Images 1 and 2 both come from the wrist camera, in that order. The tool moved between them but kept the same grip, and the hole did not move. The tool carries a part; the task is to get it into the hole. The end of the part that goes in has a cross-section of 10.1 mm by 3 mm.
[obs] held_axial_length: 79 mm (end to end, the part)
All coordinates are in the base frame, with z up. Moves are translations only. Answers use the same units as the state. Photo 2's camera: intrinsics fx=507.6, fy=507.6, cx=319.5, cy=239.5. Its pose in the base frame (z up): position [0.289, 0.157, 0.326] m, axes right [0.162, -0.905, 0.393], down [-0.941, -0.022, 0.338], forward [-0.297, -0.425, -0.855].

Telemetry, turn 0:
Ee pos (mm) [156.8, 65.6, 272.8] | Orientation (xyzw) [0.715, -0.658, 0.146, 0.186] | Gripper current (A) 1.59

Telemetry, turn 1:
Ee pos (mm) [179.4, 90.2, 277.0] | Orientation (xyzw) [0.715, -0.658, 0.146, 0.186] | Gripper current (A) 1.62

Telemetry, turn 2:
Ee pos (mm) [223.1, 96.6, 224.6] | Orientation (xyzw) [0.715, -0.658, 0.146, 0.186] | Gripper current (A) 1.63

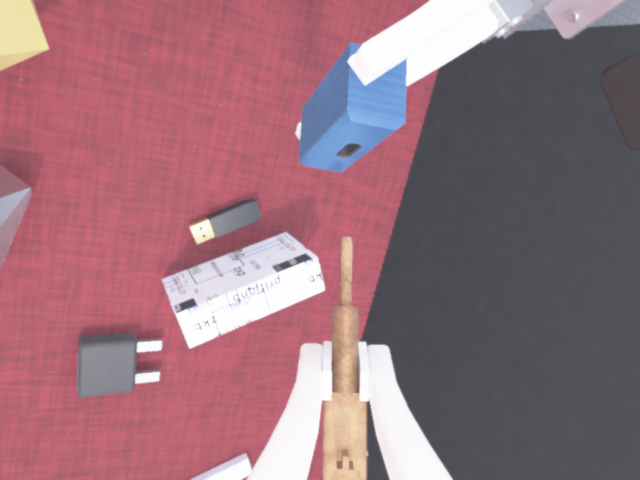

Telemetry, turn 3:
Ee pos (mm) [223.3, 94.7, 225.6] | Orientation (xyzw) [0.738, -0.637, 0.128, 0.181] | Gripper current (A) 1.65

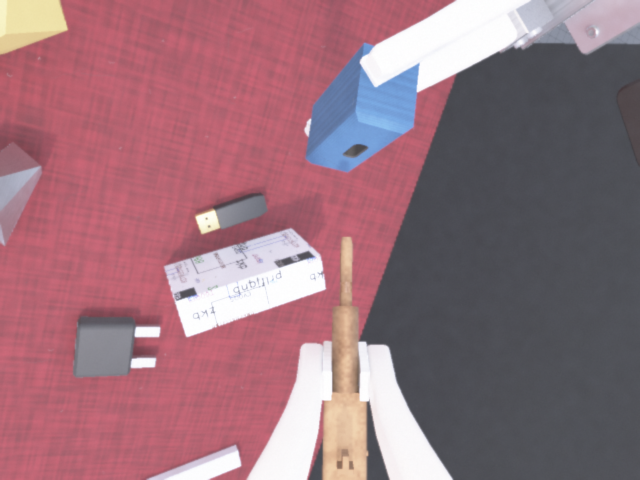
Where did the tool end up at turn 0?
[156.8, 65.6, 272.8]

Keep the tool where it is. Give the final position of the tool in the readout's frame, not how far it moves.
[223.3, 94.7, 225.6]
